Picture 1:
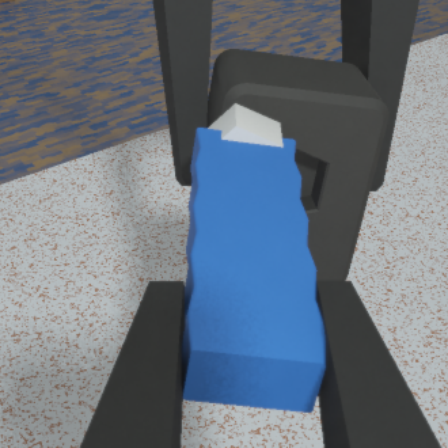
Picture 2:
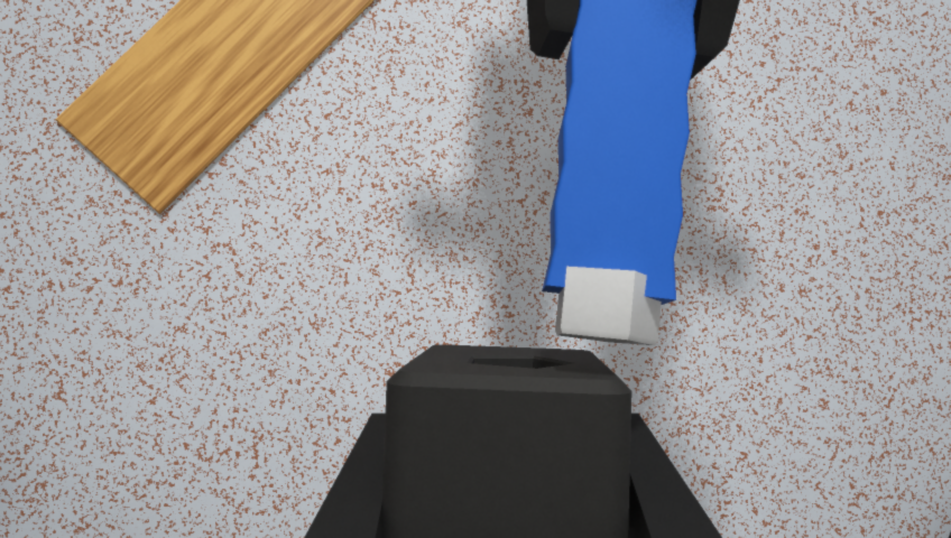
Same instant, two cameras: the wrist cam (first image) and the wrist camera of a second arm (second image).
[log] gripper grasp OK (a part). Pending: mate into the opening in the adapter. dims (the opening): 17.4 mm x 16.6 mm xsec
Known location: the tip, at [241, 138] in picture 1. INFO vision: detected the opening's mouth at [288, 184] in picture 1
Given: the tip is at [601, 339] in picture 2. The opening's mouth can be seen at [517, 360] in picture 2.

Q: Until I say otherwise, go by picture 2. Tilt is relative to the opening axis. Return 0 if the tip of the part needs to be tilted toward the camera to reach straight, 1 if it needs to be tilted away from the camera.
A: 1
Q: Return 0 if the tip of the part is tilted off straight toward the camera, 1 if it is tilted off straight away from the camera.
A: 0
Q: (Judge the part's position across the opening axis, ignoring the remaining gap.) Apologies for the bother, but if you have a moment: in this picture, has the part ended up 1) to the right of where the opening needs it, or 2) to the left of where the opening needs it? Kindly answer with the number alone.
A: 1
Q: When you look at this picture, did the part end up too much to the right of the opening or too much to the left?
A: right
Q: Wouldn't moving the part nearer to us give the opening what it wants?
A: No
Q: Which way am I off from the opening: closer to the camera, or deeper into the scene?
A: Closer to the camera.
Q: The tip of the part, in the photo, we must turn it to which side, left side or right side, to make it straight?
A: right
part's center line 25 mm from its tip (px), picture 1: [245, 213]
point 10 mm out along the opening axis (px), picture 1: [296, 207]
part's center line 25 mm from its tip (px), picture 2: [617, 175]
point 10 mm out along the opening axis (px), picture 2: [518, 300]
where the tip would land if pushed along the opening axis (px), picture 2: [601, 372]
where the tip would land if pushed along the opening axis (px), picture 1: [238, 128]
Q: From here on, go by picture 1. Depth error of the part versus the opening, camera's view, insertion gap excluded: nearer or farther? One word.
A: nearer
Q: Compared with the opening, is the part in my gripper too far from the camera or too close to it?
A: It's too close to the camera.
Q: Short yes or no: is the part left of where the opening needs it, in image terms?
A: Yes
